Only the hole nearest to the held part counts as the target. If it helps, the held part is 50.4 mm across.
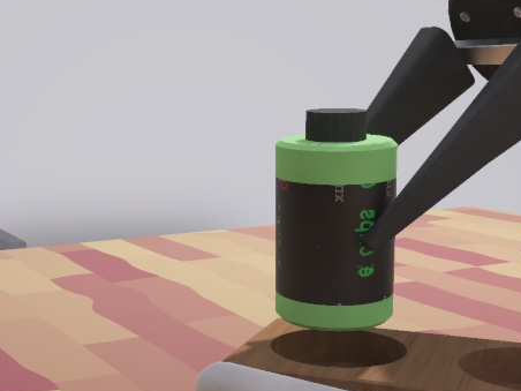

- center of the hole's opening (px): (338, 346)
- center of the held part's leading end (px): (333, 314)
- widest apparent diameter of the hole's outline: 137 px
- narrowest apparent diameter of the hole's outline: 39 px
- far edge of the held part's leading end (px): (333, 299)
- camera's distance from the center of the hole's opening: 40.7 cm
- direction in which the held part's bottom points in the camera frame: [0.02, 0.98, 0.19]
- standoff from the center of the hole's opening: 13.0 mm
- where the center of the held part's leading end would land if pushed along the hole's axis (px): (332, 343)
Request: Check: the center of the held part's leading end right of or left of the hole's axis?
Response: left
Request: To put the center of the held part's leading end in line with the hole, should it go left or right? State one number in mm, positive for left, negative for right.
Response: -2.2
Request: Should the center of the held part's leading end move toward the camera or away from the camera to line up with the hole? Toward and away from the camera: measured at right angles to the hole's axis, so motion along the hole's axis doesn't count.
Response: toward
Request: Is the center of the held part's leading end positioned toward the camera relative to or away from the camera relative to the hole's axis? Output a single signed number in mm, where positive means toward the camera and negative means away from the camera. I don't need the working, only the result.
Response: -4.7
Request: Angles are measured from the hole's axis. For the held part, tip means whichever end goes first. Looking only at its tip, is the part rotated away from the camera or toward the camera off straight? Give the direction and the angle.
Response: Away from the camera, 3°
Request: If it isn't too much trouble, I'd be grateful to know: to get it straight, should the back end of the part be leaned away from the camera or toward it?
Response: Away
